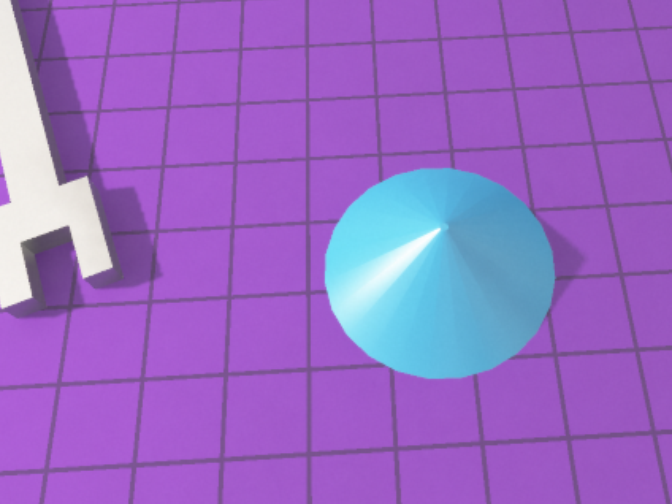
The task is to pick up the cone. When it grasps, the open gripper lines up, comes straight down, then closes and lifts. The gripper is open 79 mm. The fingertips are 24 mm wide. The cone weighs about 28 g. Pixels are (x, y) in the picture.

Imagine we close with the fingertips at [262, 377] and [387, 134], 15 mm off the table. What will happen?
The fingers miss it, and close on air.
